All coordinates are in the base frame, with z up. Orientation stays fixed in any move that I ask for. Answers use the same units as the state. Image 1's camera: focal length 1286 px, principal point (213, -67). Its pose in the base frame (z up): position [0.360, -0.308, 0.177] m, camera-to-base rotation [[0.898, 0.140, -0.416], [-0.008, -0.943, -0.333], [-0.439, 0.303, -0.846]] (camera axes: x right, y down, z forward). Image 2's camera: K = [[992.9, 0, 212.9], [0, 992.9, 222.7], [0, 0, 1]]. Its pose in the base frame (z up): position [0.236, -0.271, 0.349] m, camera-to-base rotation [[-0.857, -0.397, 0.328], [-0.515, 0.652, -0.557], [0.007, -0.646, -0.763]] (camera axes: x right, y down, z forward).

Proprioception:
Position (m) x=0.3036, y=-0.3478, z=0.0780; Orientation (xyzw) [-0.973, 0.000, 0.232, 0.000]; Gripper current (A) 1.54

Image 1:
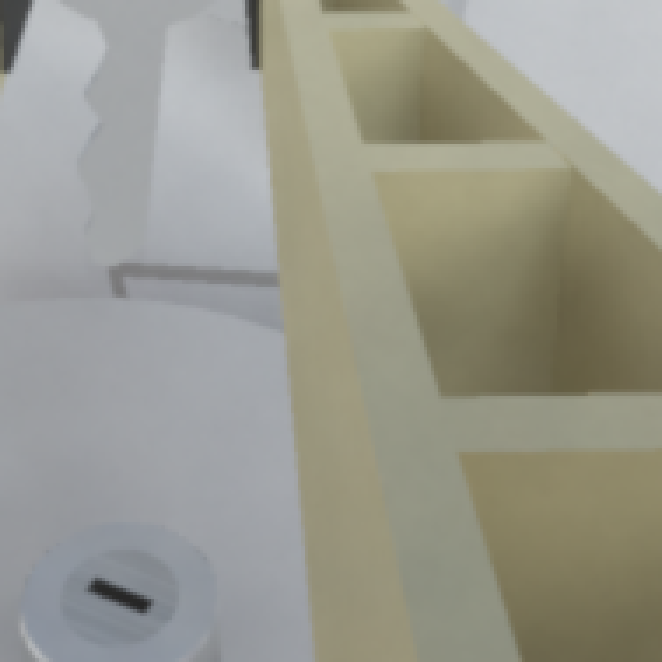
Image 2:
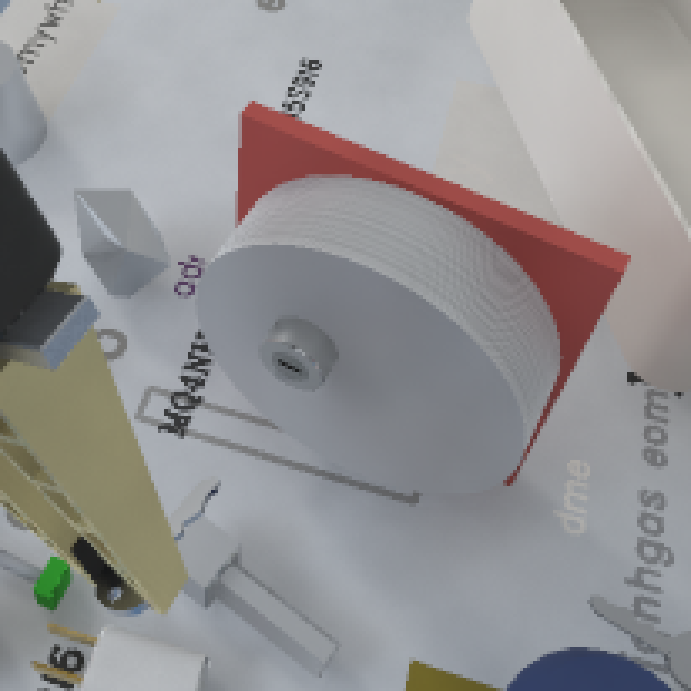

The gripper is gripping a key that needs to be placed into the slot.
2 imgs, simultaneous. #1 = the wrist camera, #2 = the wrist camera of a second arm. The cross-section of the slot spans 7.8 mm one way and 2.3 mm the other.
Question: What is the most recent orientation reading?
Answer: [-0.973, 0.000, 0.232, 0.000]
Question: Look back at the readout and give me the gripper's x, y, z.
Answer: x=0.3036, y=-0.3478, z=0.0780
